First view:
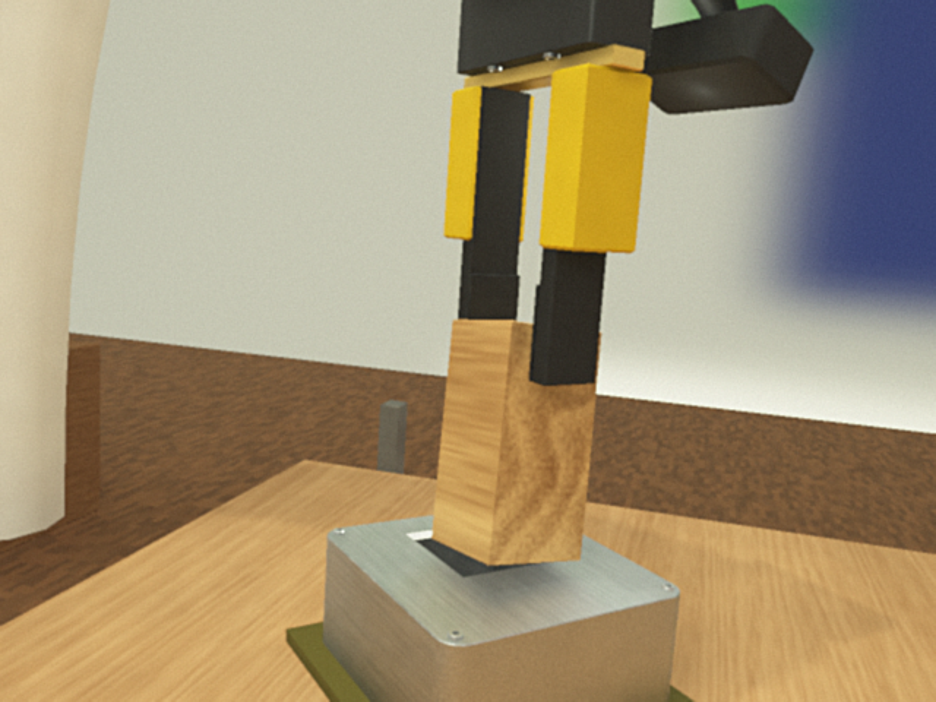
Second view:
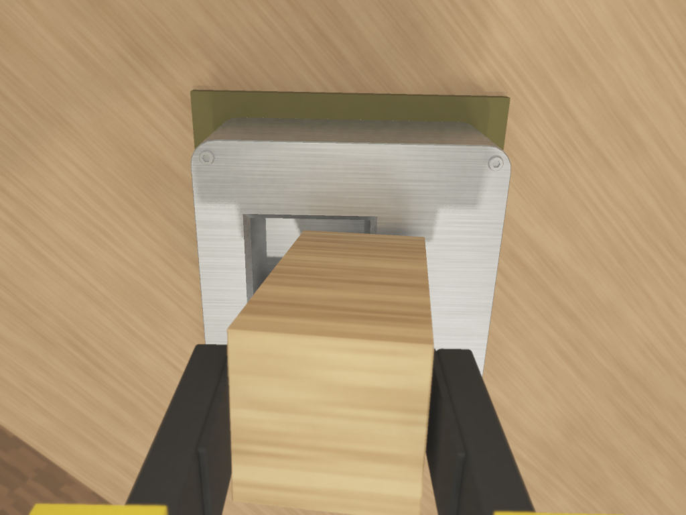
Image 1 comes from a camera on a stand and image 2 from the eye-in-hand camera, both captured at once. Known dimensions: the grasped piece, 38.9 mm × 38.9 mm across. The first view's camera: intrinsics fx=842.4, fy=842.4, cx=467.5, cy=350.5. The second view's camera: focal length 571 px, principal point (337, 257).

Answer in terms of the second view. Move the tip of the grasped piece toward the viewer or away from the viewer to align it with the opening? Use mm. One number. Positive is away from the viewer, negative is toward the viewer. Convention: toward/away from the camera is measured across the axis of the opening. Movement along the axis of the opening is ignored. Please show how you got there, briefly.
The second view: leading end at (361, 290), opening at (310, 276)
The first view: leading end at (504, 549), opening at (483, 546)
Let g be the gap along the axis, d the offset away from the second view's camera, and s the offset to the right in the second view
s ≈ 17.2 mm
In the second view it looks 2.7 mm out along the axis: 0.42 g + 0.9 d - 0.1 s = 2.7
In the first view it looks -0.5 mm out along the axis: 0.93 g - 0.2 d - 0.3 s = -0.5
Solving: g = 5.5 mm, d = 2.3 mm
Answer: -2.3

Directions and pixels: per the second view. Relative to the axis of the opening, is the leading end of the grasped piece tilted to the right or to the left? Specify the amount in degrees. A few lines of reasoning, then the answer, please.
Leading end at (361, 290)
50 mm back along its center line: (344, 357)
If it were straight, that would be at (368, 378)
The difference has a component of 24.6 px to the left
At about 4.03 px/mm, that's 24.6 / 4.03 = 6.1 mm
Its back end leans asin(6.1 / 50) = 7° that way, so its leading end points to the right
Answer: right, 7°

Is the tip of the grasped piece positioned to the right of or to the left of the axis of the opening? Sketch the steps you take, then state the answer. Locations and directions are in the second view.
Leading end at (361, 290), opening at (310, 276)
Gap along the axis ≈ 5.5 mm
Pushed straight in, it lands at (360, 283)
Its miss has a component of 50.8 px to the right
Scale that way ≈ 2.95 px/mm
Offset = 50.8 / 2.95 = 17.2 mm
Answer: right

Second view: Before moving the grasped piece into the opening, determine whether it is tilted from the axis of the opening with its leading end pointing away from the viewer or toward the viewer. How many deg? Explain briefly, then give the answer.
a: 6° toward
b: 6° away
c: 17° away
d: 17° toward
If it were straight, the grasped piece would be seen about 26° from end-on
It's seen about 20° from end-on
Its back end leans 26 - 20 = 6° toward the viewer, so its leading end points away from the viewer
Answer: b

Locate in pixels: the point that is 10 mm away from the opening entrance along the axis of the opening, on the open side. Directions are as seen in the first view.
(485, 521)

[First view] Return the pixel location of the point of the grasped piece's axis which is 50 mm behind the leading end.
(517, 411)

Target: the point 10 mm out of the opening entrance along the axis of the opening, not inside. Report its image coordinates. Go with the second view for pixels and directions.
(308, 289)

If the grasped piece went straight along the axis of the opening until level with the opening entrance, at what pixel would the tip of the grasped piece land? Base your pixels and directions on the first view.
(503, 564)

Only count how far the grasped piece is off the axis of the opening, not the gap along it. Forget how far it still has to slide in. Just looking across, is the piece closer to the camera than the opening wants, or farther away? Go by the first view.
closer
